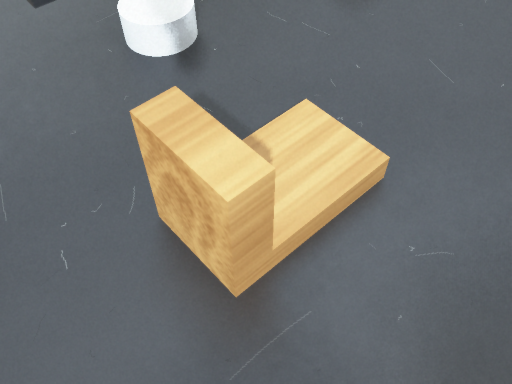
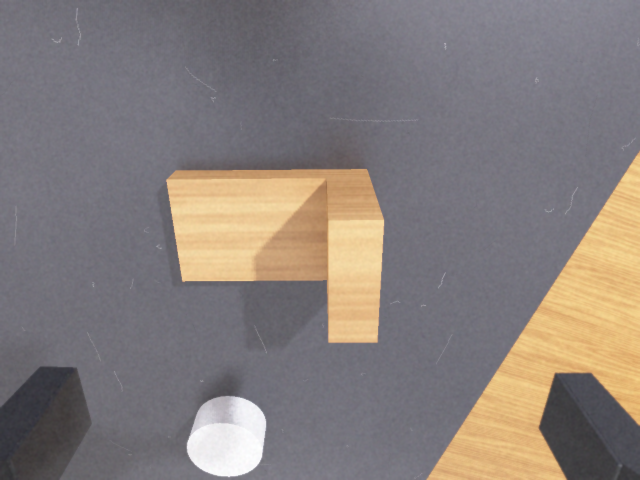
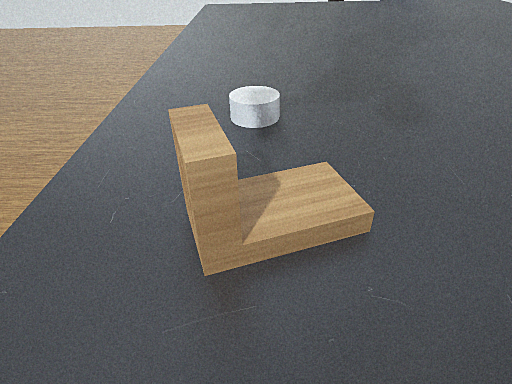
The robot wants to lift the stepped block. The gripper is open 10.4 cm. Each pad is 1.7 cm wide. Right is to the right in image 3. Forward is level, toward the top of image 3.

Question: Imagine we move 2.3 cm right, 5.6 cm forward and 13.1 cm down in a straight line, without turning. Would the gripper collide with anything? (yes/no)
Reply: yes
